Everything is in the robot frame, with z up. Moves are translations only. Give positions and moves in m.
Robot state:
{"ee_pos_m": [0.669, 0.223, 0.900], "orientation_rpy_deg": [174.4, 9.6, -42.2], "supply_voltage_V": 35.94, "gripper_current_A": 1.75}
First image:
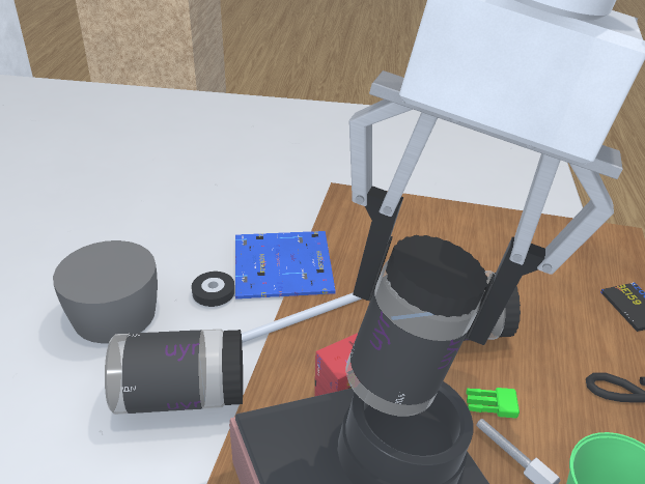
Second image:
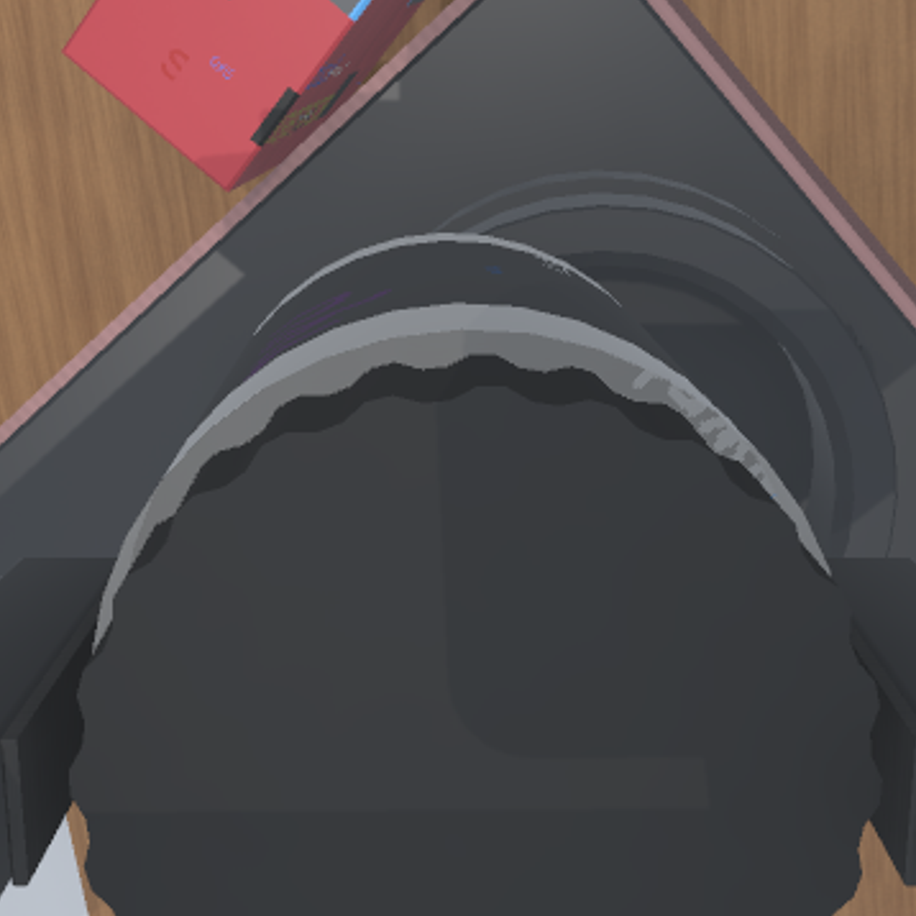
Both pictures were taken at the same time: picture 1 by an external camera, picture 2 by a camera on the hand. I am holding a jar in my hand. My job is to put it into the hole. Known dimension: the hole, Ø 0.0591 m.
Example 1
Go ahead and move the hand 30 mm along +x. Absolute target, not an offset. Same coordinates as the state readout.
[0.699, 0.223, 0.900]
